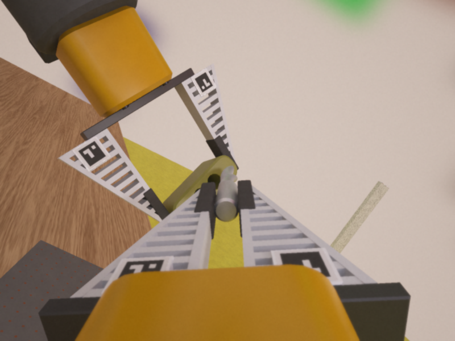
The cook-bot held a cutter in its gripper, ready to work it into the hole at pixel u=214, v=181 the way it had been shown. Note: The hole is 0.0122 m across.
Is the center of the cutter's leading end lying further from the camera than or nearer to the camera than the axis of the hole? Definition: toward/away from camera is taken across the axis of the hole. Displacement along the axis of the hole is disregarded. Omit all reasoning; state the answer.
further

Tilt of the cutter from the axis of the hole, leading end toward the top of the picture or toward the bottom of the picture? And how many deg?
up, 12°

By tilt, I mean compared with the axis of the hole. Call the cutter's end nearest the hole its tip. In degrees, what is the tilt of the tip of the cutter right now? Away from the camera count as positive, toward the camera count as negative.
+31°

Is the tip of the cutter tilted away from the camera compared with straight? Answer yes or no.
yes

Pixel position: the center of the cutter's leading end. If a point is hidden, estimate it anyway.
[229, 172]

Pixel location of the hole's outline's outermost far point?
[221, 180]

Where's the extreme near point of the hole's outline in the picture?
[207, 183]

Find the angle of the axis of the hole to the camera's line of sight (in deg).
25°

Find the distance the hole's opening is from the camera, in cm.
22.8 cm

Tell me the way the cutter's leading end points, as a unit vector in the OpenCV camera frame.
[0.03, -0.21, 0.98]

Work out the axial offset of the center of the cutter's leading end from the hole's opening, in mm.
10.5 mm

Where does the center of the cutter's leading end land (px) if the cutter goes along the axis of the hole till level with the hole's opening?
[223, 174]

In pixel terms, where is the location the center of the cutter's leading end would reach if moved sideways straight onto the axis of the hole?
[220, 180]
